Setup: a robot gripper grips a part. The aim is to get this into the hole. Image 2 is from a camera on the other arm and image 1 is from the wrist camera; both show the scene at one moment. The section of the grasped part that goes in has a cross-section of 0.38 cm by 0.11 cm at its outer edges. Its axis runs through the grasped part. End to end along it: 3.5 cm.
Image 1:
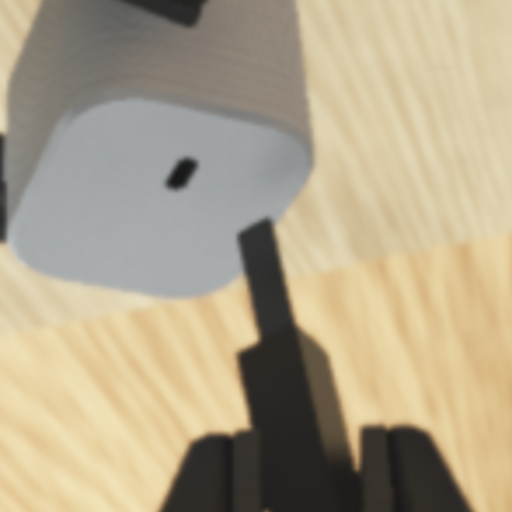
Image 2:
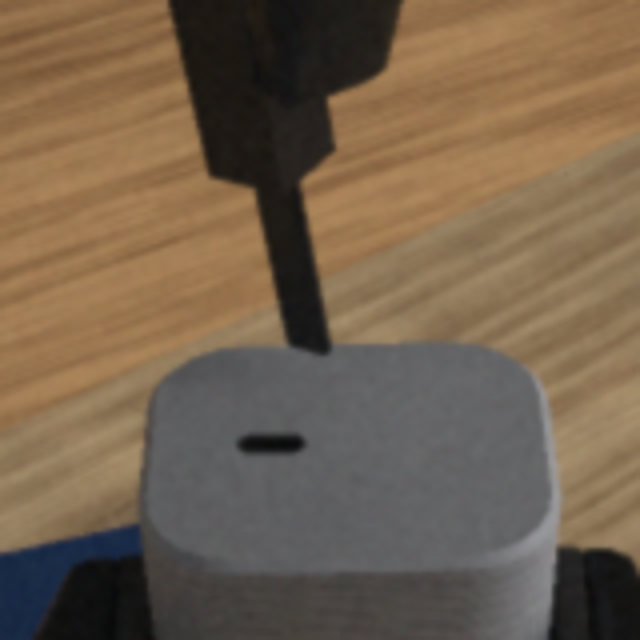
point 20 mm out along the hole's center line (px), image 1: x=195, y=371
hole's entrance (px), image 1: x=181, y=174
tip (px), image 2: x=309, y=346
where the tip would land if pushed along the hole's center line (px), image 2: x=310, y=369
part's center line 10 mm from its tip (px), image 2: x=284, y=223

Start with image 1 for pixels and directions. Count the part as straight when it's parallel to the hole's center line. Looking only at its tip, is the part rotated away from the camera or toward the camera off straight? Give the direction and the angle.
Away from the camera, 6.2°

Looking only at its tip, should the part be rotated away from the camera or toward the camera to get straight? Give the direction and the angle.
Toward the camera, 6.2°
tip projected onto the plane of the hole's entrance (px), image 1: x=252, y=209
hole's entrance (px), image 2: x=271, y=443
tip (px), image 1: x=254, y=227
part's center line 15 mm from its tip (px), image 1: x=283, y=358

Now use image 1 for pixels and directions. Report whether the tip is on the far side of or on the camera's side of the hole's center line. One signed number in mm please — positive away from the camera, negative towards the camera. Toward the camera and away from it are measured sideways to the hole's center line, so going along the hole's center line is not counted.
5.7

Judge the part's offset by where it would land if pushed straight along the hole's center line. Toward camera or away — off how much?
5.7 mm away from the camera.

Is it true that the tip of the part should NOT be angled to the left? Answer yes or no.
yes

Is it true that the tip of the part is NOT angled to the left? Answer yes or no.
no
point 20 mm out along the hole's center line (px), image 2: x=255, y=187
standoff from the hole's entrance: 2.0 mm

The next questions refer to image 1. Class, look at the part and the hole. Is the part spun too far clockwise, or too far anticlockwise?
clockwise

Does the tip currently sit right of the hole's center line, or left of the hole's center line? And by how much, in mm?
6.0 mm right

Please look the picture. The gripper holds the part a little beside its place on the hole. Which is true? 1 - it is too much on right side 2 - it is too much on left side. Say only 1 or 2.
1

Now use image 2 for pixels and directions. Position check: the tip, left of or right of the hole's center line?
right

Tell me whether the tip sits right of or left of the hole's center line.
right
